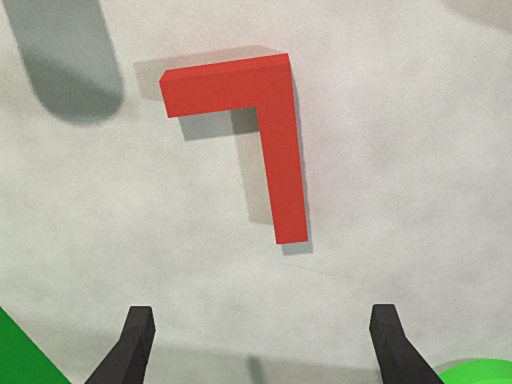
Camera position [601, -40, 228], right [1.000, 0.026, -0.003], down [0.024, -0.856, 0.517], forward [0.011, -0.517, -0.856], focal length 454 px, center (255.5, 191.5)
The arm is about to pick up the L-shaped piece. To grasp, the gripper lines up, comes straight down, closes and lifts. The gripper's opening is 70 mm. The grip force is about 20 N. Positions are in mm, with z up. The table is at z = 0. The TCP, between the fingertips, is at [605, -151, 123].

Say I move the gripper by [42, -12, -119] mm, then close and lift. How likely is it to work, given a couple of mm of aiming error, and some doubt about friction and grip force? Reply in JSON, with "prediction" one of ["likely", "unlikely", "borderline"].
{"prediction": "unlikely"}

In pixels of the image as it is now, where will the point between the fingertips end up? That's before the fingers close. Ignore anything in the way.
[334, 174]

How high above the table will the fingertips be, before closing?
3 mm

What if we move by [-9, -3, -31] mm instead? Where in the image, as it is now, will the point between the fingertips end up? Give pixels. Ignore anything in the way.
[237, 262]

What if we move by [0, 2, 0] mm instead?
[262, 311]
